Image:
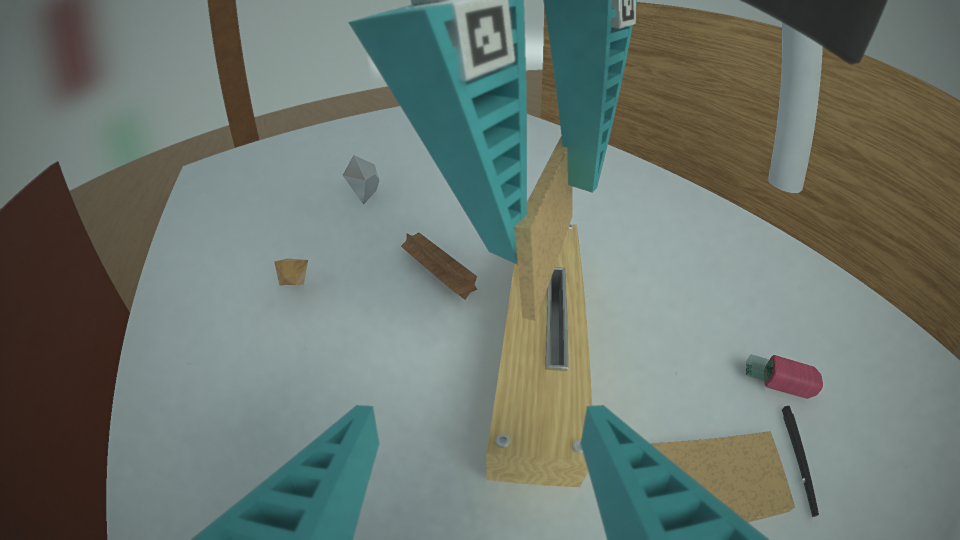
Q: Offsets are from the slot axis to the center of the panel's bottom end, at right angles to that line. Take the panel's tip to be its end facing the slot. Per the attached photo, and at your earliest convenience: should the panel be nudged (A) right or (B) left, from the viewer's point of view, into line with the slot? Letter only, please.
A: A

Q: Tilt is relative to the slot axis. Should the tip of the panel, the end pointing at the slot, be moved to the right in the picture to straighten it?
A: No

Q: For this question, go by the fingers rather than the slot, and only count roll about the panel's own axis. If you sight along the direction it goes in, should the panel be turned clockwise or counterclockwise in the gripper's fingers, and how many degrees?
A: Clockwise, 19 degrees

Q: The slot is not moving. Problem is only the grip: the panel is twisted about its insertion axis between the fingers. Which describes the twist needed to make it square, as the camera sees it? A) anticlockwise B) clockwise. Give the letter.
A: B

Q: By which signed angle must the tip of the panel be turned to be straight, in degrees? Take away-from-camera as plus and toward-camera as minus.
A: -7°

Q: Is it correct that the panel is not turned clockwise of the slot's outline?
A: No

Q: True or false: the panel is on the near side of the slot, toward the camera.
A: True

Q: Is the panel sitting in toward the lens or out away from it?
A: in

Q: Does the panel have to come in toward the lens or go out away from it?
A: out
